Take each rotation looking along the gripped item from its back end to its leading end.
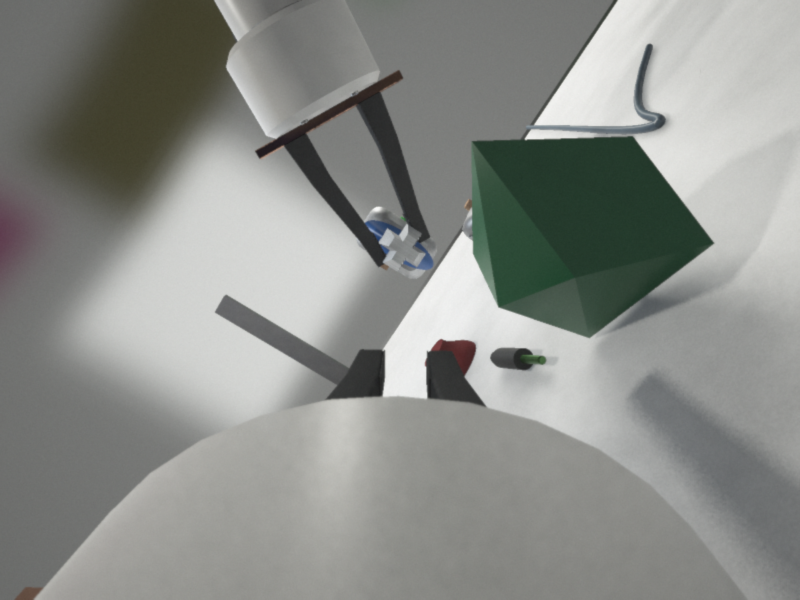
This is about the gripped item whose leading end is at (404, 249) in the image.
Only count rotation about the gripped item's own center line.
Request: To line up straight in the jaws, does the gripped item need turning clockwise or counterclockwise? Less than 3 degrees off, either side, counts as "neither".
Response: Counterclockwise
